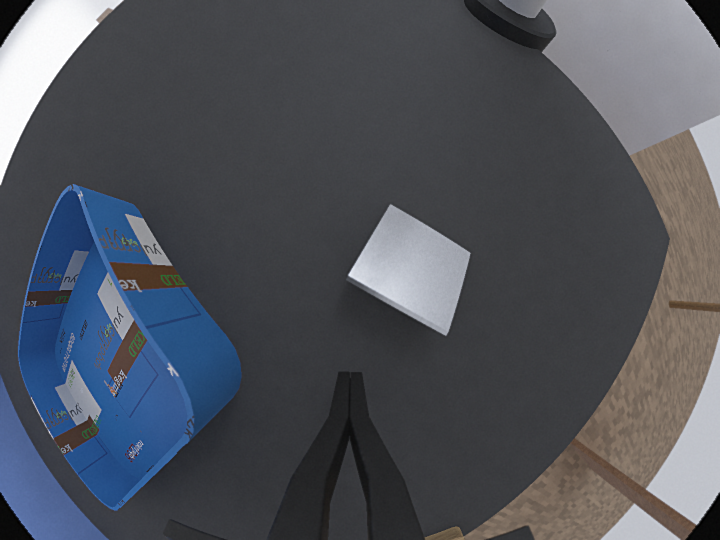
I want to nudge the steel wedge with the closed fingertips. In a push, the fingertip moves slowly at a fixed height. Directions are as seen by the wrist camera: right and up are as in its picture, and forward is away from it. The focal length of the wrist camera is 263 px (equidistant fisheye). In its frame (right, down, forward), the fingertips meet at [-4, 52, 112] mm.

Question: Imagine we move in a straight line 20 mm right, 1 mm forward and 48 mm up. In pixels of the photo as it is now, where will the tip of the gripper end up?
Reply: [396, 280]

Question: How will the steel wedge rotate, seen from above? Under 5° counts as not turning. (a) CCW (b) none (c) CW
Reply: c
